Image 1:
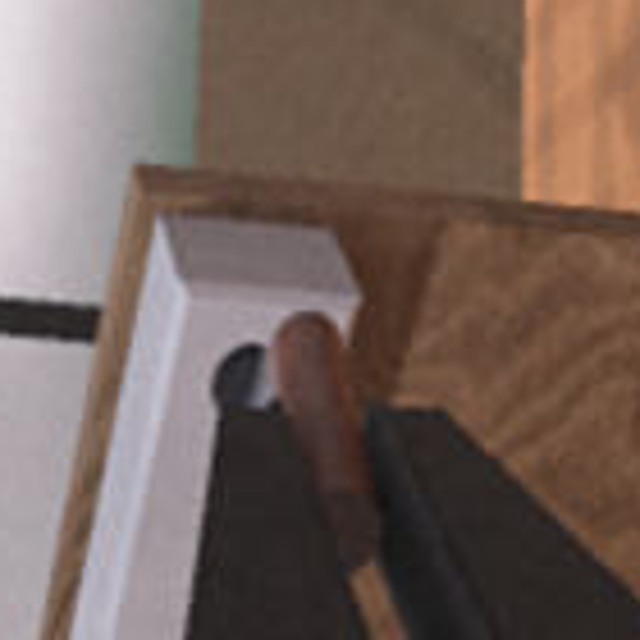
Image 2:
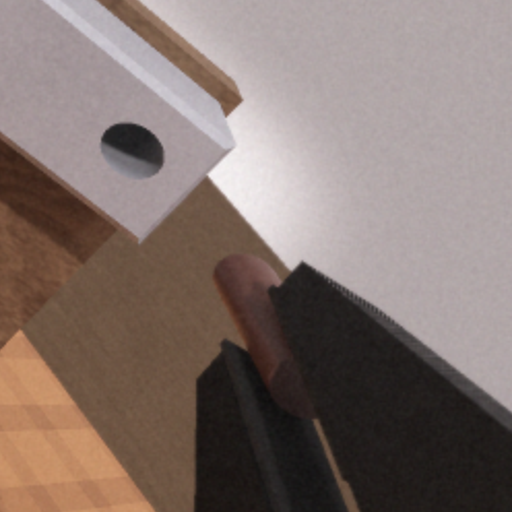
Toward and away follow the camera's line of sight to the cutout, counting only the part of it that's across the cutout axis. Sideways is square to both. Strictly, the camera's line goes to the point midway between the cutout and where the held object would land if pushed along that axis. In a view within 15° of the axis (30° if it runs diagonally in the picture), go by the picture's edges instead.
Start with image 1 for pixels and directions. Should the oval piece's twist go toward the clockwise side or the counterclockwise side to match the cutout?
clockwise
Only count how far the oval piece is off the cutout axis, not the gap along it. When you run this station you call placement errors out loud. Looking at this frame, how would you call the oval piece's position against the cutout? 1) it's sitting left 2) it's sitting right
2
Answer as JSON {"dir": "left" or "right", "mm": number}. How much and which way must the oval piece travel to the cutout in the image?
{"dir": "left", "mm": 6.5}
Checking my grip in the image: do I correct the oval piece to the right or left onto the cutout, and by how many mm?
Left, 6.5 mm
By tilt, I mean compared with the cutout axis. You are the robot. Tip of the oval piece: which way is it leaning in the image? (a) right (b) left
a
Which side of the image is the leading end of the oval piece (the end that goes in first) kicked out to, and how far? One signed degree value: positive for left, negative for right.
-6°
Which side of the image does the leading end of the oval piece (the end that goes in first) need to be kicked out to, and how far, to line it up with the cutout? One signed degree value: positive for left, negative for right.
6°
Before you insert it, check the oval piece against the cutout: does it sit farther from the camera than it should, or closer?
Closer
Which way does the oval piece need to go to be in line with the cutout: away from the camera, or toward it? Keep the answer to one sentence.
It needs to go away from the camera.
